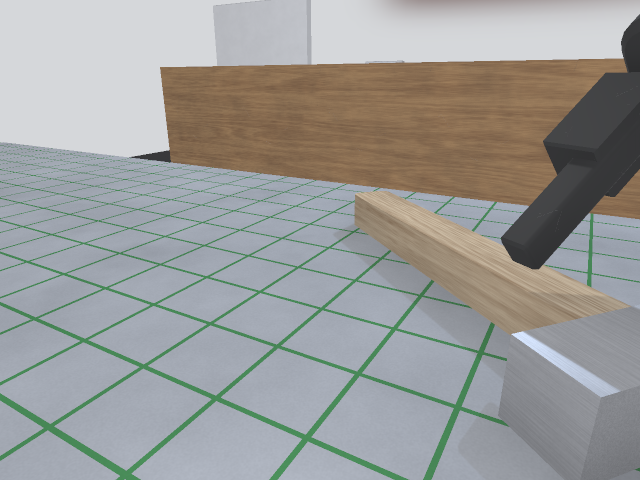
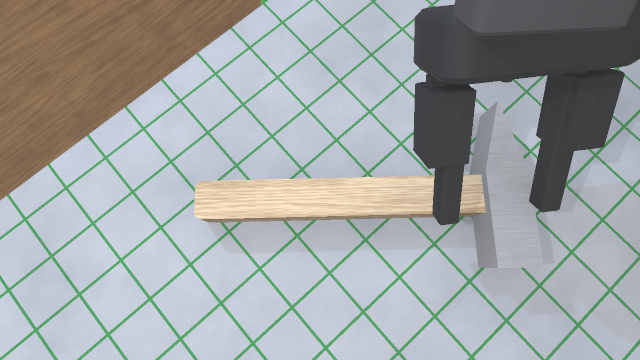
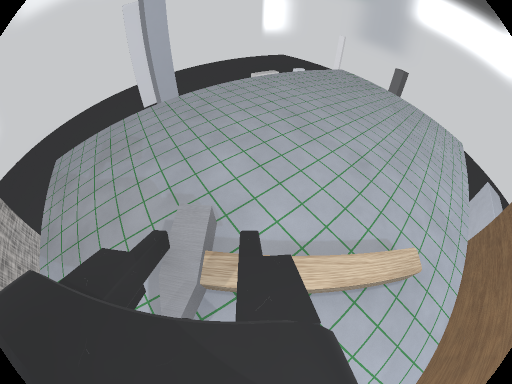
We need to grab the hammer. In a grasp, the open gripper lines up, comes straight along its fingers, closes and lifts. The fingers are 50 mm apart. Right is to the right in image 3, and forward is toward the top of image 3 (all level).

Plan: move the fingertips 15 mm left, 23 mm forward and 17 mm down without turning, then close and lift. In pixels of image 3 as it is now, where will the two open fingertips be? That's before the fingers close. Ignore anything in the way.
(167, 221) and (224, 221)

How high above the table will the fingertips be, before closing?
19 mm

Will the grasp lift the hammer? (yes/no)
yes
